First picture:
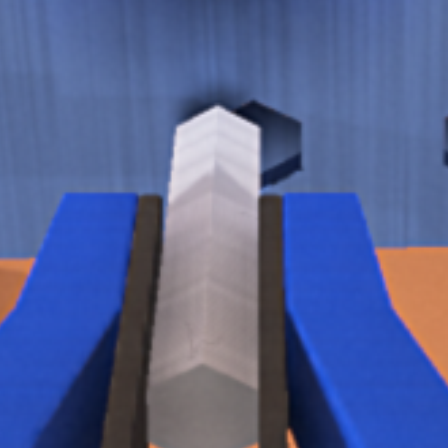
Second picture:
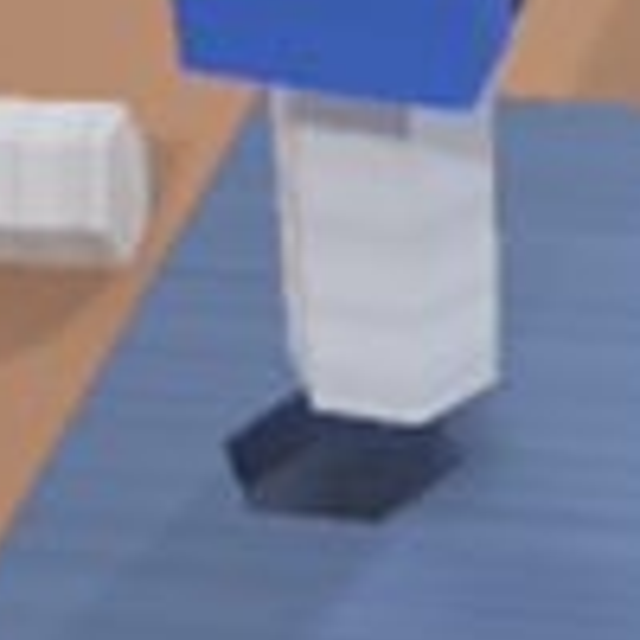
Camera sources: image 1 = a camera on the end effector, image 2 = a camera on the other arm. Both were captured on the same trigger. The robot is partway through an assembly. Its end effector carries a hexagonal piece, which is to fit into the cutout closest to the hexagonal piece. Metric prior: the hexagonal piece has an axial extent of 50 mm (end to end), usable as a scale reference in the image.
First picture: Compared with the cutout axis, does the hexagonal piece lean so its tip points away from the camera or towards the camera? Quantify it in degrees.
4° away

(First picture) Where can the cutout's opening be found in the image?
(254, 147)

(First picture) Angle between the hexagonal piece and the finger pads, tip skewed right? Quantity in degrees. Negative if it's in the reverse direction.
0

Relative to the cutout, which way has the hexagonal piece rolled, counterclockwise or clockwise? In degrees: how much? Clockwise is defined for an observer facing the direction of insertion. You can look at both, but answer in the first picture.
2° clockwise

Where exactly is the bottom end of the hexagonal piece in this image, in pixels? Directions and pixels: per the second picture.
(392, 363)

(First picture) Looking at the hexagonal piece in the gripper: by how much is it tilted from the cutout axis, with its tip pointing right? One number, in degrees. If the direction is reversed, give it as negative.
0

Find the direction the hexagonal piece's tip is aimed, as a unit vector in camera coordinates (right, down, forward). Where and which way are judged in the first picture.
[0.00, -0.33, 0.94]

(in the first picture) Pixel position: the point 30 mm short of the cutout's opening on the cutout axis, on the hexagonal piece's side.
(255, 300)

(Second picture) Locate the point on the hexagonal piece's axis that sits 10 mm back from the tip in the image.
(386, 206)

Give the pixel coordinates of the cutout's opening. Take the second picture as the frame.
(342, 451)

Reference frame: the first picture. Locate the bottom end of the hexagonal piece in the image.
(217, 148)

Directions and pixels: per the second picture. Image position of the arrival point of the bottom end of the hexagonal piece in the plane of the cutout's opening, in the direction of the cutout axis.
(397, 407)

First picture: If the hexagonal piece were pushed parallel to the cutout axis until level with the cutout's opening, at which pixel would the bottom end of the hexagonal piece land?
(218, 135)

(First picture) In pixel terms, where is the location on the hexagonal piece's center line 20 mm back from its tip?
(212, 237)

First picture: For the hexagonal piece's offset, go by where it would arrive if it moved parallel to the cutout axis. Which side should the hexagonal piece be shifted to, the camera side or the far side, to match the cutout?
The far side, 2 mm.

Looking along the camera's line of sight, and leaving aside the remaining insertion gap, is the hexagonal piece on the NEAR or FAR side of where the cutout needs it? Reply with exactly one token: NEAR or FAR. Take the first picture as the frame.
NEAR

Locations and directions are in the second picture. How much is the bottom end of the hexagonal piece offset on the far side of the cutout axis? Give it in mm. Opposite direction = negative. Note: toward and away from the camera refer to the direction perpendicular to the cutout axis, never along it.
+4

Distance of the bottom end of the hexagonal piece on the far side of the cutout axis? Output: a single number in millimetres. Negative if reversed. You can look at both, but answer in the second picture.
+4

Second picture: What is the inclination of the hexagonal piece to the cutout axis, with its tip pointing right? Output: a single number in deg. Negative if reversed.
-3
